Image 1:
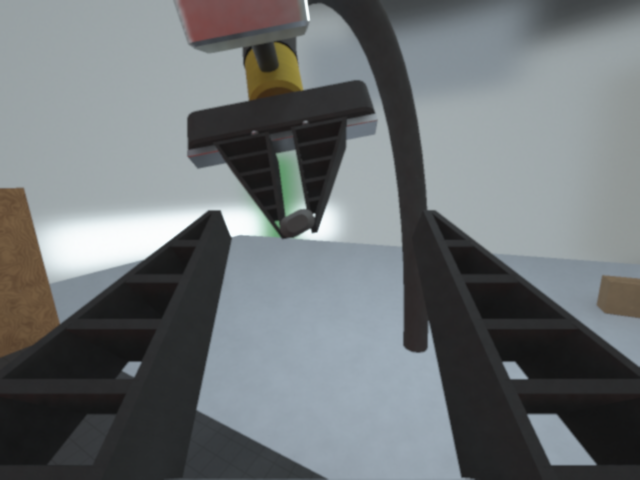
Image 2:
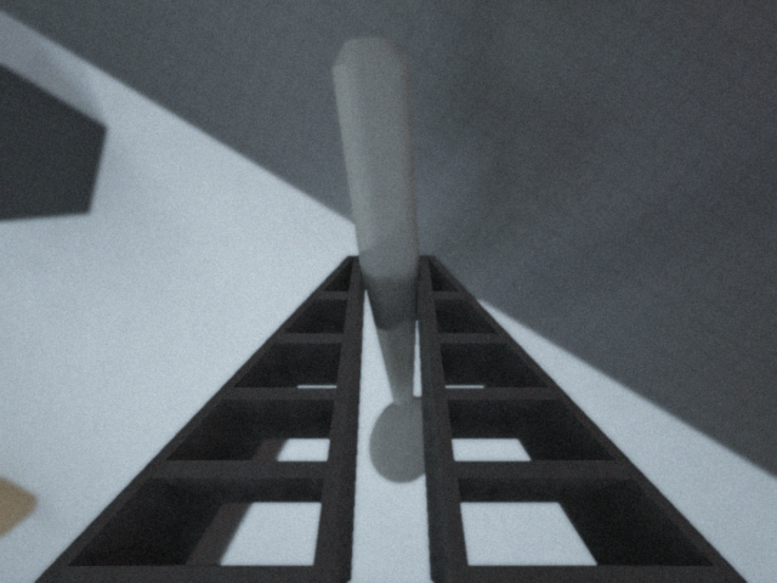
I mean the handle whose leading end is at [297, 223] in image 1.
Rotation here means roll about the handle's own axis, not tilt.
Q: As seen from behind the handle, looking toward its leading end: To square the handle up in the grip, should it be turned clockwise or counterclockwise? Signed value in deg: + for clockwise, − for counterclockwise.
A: -18
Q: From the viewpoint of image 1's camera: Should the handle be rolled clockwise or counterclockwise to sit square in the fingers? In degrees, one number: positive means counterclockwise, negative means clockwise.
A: -18
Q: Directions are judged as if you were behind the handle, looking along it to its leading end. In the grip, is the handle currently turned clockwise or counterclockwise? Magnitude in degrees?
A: clockwise, 18°
